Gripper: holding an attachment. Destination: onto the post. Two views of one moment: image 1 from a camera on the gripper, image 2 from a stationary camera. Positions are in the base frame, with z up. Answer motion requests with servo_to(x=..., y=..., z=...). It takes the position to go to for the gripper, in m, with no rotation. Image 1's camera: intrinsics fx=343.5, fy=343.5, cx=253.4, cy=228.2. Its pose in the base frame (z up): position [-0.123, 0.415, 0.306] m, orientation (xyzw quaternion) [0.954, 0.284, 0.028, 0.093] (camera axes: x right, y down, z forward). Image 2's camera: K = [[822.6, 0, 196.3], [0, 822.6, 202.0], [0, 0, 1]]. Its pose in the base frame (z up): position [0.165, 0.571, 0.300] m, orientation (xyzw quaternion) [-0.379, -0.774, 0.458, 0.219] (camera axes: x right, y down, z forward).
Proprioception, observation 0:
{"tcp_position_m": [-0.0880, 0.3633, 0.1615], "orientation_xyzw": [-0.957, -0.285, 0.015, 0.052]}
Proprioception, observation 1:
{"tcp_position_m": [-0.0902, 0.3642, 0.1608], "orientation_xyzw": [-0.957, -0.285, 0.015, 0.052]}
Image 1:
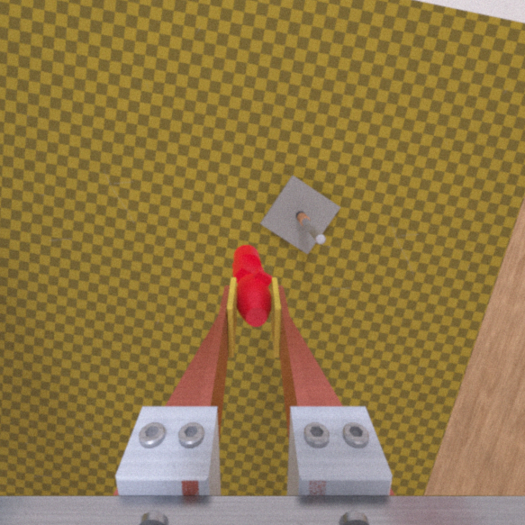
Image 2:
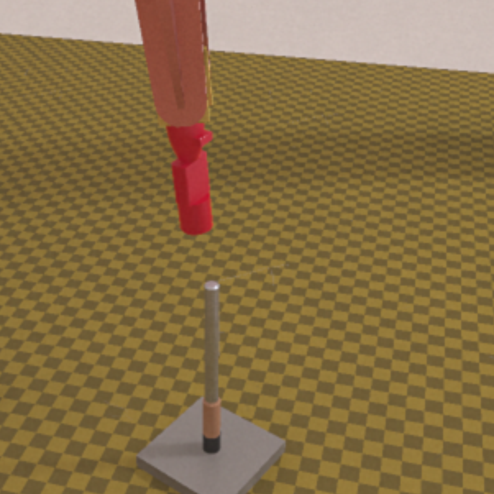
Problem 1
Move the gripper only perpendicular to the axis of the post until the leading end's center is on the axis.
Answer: servo_to(x=-0.0576, y=0.3979, z=0.1608)
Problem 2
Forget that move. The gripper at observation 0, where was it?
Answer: [-0.0880, 0.3633, 0.1615]
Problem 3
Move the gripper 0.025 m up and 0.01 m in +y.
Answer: servo_to(x=-0.0902, y=0.3742, z=0.1858)
